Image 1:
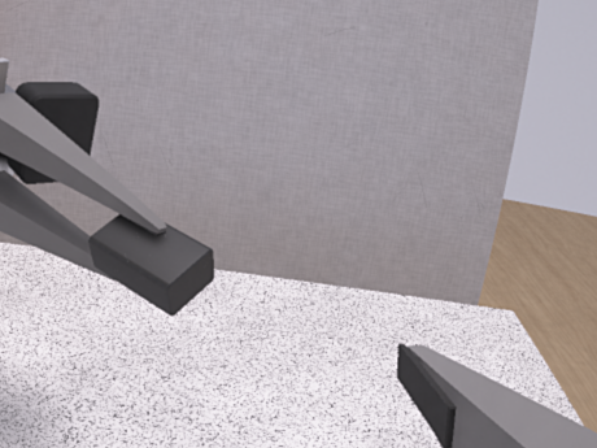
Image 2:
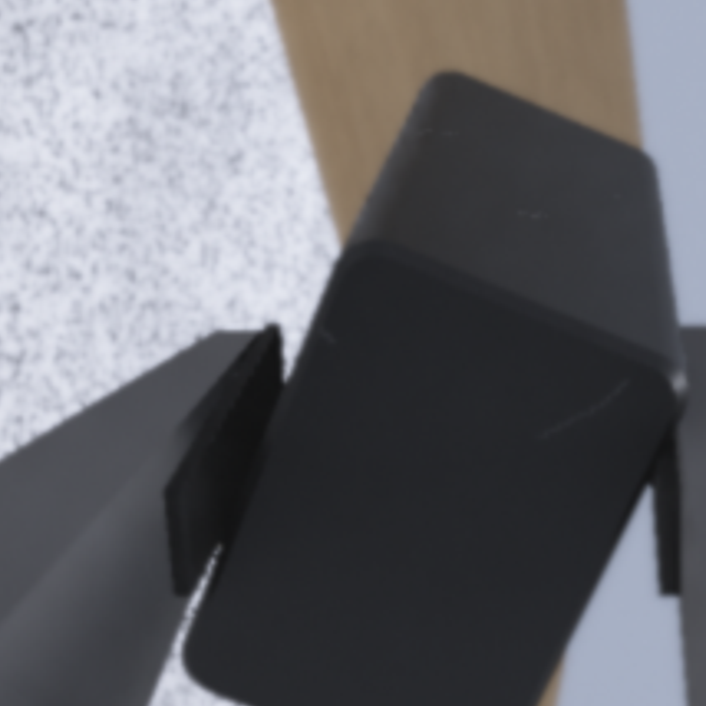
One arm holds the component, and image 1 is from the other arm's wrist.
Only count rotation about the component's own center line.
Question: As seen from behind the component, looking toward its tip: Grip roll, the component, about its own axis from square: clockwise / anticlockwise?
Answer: Clockwise
